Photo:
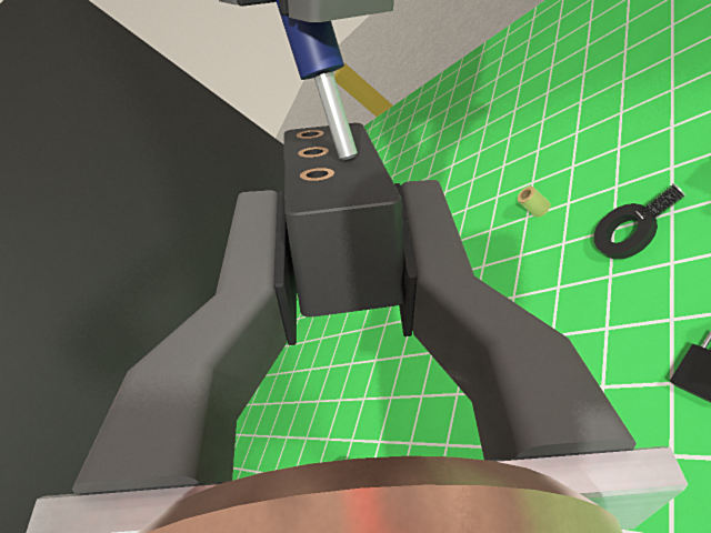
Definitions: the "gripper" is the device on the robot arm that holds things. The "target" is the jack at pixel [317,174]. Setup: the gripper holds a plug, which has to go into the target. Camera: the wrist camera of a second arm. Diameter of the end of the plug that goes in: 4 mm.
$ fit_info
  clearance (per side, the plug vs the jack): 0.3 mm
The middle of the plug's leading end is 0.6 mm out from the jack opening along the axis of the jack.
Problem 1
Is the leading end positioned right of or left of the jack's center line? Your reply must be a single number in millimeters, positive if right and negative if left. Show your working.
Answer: Leading end at [349, 158], jack at [317, 174]
Gap along the axis ≈ 0.6 mm
Pushed straight in, it lands at [349, 161]
Its miss has a component of 33.3 px right
Scale that way ≈ 4.86 px/mm
Offset = 33.3 / 4.86 = 6.9 mm
Answer: 6.9

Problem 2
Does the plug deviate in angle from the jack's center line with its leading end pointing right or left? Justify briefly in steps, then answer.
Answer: Leading end at [349, 158]
20 mm back along its center line: [319, 62]
If it were straight, that would be at [340, 58]
The difference has a component of 21.1 px left
At about 5.07 px/mm, that's 21.1 / 5.07 = 4.2 mm
Its back end leans asin(4.2 / 20) = 12° that way, so its leading end points right
Answer: Right

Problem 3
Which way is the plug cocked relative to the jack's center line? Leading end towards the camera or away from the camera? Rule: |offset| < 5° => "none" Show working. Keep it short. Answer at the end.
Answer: If it were straight, the plug would be seen about 72° from end-on
It's seen about 88° from end-on
Its back end leans 88 - 72 = 16° away from the camera, so its leading end points towards the camera
Answer: Towards

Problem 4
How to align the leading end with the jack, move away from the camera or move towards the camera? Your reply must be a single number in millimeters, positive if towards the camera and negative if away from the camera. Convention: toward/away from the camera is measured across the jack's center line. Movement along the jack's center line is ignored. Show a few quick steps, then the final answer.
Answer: Leading end at [349, 158], jack at [317, 174]
Gap along the axis ≈ 0.6 mm
Pushed straight in, it lands at [349, 161]
Its miss has a component of 9.8 px away from the camera
Scale that way ≈ 1.6 px/mm
Offset = 9.8 / 1.6 = 6.1 mm
Answer: 6.1

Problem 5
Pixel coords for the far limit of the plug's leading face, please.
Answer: [349, 158]

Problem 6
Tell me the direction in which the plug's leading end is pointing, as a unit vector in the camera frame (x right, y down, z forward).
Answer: [0.29, 0.93, 0.22]

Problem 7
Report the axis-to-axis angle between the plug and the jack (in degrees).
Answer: 20°
